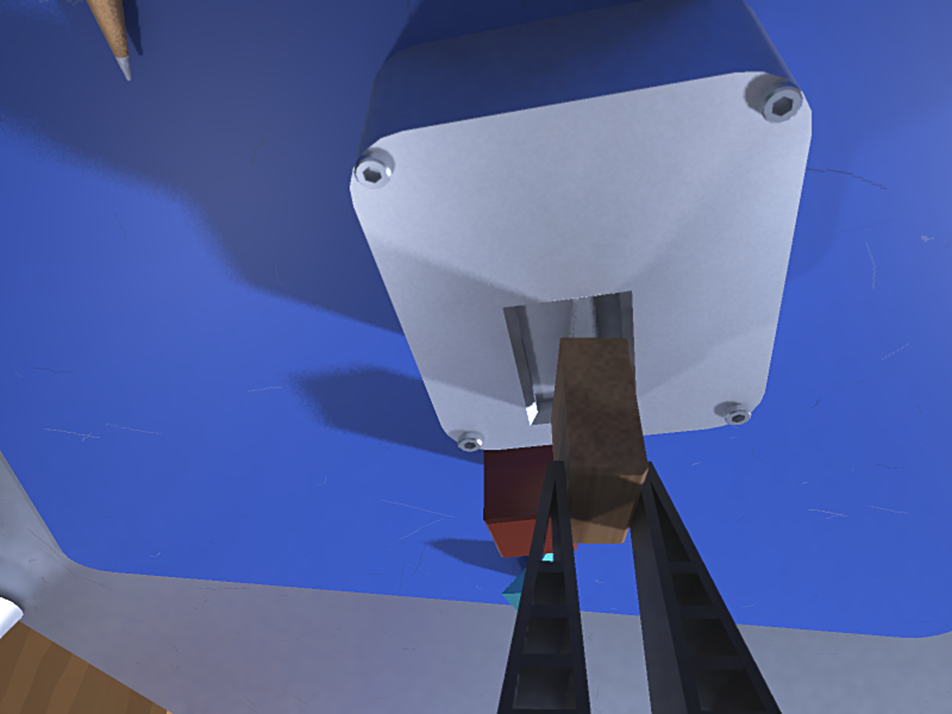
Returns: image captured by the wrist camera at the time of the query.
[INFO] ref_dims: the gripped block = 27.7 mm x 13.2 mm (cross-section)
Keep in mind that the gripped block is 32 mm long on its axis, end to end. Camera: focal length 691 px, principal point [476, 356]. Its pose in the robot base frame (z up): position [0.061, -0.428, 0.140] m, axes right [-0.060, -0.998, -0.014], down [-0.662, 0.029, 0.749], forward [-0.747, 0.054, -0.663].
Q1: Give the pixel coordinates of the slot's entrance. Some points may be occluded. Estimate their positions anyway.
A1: [575, 365]

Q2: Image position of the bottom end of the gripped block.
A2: [585, 378]

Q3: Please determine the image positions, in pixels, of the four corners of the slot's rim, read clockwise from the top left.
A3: [514, 313], [621, 299], [627, 409], [537, 419]

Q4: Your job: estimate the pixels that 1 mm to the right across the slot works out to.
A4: 4.8

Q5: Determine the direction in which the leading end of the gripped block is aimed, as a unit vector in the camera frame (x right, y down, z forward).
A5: [0.02, -0.75, 0.66]

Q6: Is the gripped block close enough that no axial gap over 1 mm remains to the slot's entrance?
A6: yes

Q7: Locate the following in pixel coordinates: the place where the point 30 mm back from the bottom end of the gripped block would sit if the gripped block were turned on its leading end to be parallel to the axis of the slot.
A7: [600, 502]

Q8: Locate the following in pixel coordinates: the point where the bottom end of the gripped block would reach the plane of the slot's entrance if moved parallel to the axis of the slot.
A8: [585, 377]

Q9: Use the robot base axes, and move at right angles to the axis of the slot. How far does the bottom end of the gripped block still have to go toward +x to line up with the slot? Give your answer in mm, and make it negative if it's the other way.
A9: 4.0

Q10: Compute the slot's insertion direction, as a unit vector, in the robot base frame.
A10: [0.00, 0.00, -1.00]

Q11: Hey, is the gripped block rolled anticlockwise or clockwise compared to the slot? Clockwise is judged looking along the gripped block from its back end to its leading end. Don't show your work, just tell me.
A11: clockwise

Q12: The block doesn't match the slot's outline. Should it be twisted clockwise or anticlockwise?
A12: anticlockwise

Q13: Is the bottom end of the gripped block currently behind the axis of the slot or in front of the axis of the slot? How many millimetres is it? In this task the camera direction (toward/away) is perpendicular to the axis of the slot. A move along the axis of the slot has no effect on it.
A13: behind, 4.3 mm
